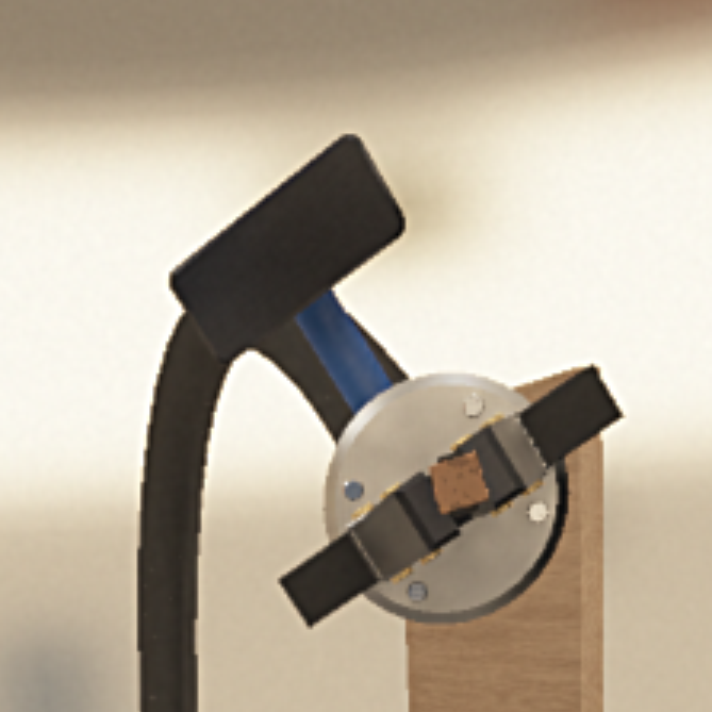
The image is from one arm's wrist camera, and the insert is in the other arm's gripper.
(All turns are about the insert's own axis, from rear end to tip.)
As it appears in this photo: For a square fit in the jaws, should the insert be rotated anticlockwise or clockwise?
Anticlockwise
